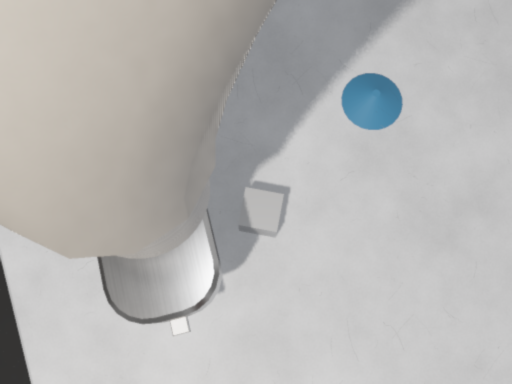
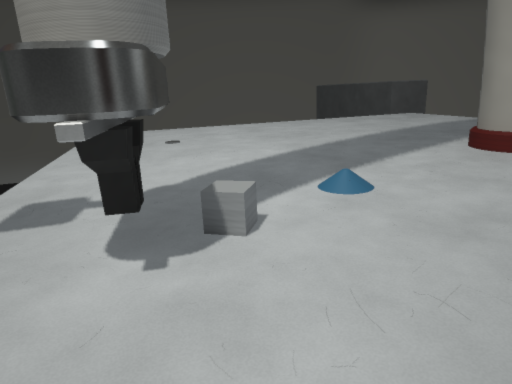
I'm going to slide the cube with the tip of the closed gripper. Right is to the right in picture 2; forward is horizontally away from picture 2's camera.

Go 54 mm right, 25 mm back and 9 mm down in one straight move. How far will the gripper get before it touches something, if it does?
About 39 mm
